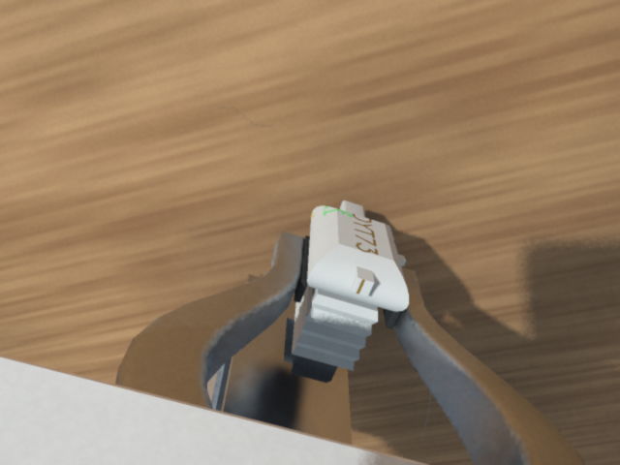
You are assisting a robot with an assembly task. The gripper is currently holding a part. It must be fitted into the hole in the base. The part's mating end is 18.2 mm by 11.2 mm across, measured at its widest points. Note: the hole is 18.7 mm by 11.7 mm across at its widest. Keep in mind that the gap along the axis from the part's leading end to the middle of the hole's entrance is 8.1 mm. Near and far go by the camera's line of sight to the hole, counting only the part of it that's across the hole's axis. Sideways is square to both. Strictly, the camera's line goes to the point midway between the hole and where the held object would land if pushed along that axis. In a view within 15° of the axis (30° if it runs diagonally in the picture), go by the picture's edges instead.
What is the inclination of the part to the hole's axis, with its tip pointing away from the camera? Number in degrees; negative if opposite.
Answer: -4
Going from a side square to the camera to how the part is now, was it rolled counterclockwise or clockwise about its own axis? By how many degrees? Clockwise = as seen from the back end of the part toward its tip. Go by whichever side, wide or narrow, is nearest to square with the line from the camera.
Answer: counterclockwise, 14°
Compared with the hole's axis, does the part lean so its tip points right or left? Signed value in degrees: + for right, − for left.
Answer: +7
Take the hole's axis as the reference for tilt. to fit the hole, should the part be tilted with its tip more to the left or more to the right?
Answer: left
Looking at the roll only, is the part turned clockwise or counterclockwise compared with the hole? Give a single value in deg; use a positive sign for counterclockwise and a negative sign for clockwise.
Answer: -3
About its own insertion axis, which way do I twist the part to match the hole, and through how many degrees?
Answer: Counterclockwise, through 3 degrees.
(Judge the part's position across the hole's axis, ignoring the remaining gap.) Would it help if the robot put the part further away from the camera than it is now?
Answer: Yes
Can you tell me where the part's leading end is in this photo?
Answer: [310, 358]
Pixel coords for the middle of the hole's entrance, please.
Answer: [302, 343]
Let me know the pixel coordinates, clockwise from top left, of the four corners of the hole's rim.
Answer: [286, 317], [319, 327], [319, 371], [283, 360]
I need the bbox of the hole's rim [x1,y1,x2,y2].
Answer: [283, 317, 319, 371]
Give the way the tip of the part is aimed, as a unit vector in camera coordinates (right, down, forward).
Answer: [-0.31, 0.84, 0.44]
